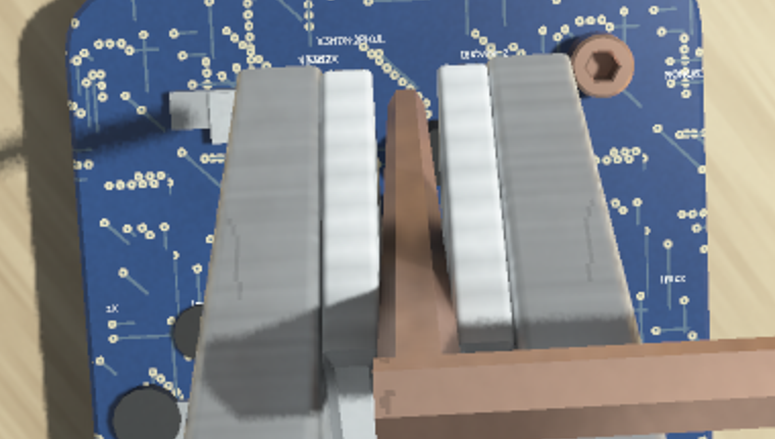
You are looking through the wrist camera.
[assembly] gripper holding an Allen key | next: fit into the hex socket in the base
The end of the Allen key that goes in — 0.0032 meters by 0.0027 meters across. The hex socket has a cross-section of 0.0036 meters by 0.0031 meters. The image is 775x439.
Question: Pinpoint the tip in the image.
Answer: (406, 105)
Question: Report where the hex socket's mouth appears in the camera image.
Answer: (602, 66)
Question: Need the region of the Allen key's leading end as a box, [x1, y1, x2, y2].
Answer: [388, 88, 423, 121]
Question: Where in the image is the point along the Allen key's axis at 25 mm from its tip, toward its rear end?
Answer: (408, 150)
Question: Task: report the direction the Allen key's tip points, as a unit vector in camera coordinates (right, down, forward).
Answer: [-0.03, -0.13, 0.99]
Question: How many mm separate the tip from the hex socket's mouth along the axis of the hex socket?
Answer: Hard to tell from nearly end-on: probably 35 to 53 mm. A look from the side would settle it.
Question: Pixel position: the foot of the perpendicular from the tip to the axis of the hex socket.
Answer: (662, 113)
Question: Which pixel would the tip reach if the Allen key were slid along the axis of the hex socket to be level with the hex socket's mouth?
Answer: (403, 59)
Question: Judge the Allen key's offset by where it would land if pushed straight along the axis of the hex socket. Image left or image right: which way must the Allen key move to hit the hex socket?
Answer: Image right
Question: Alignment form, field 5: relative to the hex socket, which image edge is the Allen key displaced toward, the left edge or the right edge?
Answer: Left edge
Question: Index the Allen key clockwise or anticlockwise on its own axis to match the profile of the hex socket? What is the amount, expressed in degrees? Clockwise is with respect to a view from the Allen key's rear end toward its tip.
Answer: 0 degrees
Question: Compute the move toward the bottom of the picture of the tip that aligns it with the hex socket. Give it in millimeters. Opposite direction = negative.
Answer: 0.9
